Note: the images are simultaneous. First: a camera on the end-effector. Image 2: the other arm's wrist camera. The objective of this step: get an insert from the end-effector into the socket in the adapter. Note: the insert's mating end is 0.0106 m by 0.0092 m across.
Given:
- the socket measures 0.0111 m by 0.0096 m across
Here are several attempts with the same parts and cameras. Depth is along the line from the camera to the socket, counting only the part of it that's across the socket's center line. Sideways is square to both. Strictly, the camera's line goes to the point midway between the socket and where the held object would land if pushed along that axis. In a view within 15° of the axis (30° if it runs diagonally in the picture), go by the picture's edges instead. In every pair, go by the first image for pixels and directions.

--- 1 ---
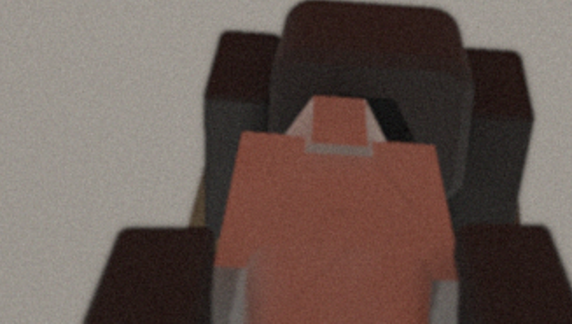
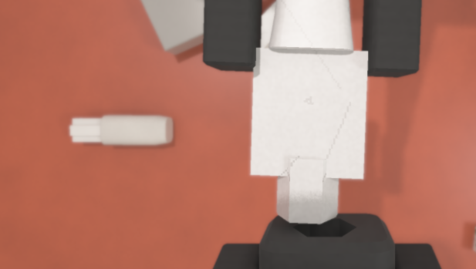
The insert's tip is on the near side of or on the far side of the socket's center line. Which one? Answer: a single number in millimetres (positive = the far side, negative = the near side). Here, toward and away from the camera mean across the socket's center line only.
-1.0
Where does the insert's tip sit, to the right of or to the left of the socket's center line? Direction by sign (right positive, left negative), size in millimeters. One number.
-3.1
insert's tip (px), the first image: (335, 135)
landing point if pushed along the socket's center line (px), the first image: (336, 127)

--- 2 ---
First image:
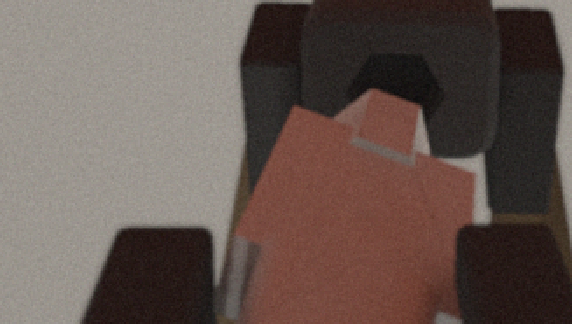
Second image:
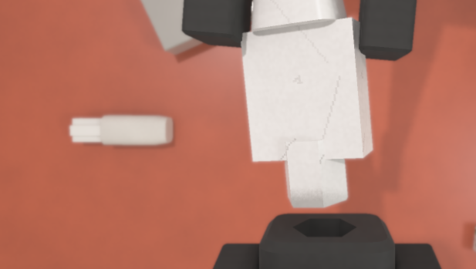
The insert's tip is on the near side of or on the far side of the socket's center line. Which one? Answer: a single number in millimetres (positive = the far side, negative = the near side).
+1.9
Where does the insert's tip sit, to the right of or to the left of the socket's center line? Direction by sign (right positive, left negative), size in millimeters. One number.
-1.1
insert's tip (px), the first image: (382, 132)
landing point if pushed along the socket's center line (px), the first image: (384, 109)

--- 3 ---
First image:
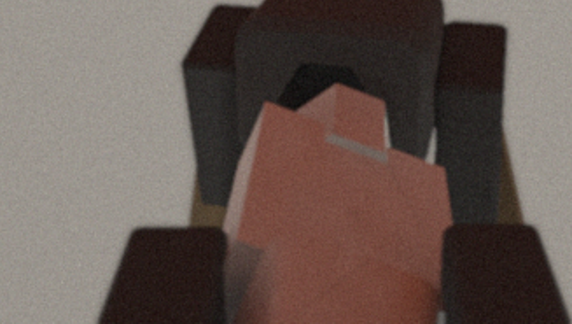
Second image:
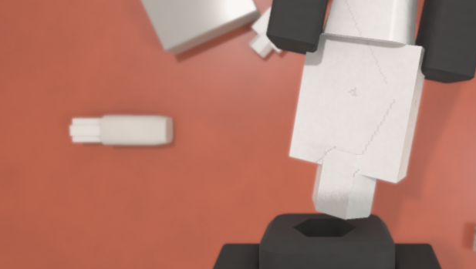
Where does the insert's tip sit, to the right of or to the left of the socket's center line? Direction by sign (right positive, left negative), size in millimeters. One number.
+2.6
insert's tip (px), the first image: (343, 126)
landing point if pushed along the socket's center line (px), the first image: (349, 111)
